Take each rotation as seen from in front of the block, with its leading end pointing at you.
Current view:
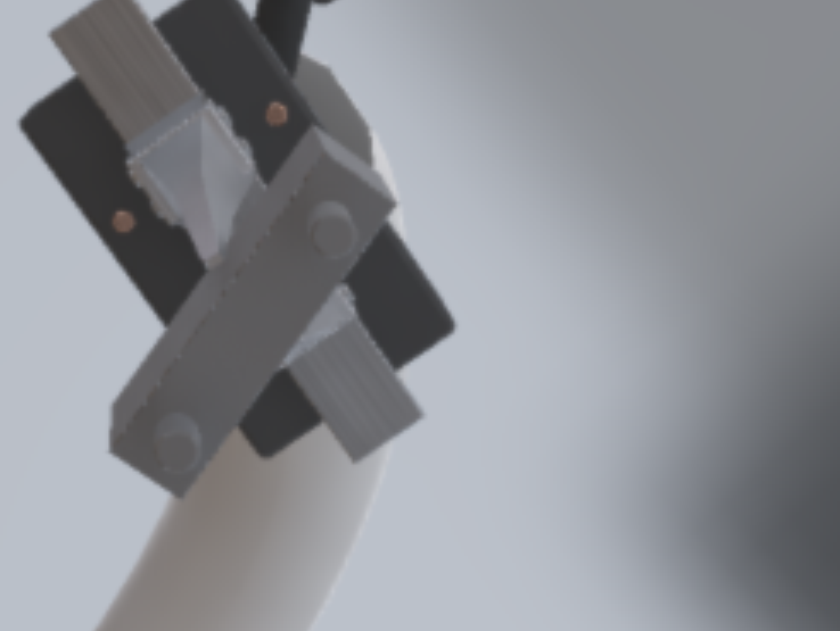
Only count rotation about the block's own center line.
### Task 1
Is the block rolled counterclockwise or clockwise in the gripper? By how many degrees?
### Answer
counterclockwise, 19 deg
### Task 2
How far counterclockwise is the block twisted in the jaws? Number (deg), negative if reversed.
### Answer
19
